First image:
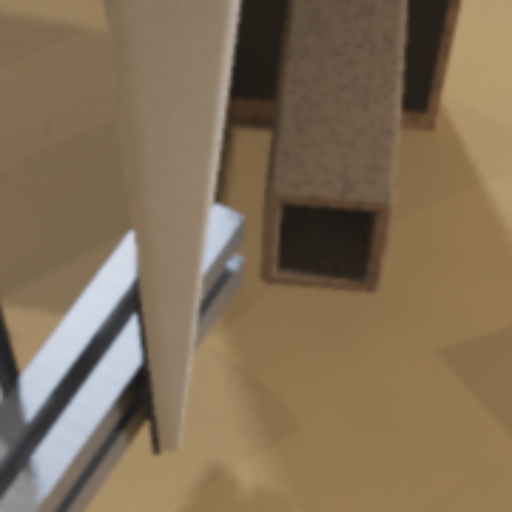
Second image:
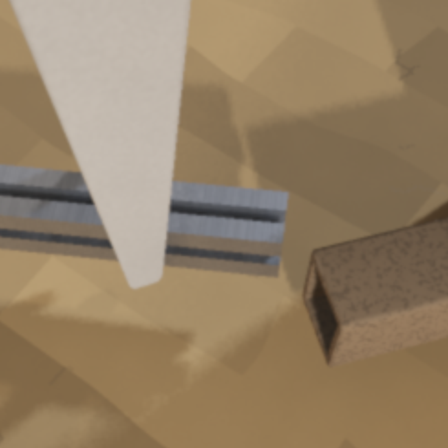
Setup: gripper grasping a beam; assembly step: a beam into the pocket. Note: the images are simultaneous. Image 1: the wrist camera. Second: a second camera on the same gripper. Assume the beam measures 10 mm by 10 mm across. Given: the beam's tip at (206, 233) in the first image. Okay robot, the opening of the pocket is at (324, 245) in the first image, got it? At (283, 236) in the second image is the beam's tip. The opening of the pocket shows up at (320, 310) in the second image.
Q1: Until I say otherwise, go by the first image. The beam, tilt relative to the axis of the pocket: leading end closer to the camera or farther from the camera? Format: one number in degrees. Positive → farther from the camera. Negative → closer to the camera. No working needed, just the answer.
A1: -1.9

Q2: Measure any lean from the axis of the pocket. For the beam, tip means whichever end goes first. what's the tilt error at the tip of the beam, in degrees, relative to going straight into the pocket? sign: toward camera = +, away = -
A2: +1.9°

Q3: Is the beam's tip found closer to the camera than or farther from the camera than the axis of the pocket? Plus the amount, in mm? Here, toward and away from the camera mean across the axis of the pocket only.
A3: 1.8 mm closer

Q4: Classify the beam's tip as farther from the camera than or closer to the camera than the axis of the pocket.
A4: closer

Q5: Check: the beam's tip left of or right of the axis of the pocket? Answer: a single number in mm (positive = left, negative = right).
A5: 14.0

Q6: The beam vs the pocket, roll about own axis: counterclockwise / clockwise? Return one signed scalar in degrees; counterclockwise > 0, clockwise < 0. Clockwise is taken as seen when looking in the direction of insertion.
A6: 0.6

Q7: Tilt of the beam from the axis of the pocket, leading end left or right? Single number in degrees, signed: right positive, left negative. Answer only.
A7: 23.0

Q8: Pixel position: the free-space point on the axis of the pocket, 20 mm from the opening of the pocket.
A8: (312, 382)

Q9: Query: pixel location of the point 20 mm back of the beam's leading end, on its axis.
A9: (118, 356)

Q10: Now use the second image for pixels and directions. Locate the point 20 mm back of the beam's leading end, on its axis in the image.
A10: (164, 224)

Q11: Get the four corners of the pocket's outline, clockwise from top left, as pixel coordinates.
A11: (313, 264), (336, 323), (326, 355), (305, 299)

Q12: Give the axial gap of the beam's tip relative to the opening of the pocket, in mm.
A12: 2.2

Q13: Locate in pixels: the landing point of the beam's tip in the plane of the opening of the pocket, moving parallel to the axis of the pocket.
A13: (295, 233)

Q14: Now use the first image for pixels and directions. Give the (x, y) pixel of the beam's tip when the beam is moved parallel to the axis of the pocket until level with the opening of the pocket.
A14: (208, 219)

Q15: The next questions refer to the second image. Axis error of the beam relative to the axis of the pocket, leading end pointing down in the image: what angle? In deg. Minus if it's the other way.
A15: 19.5
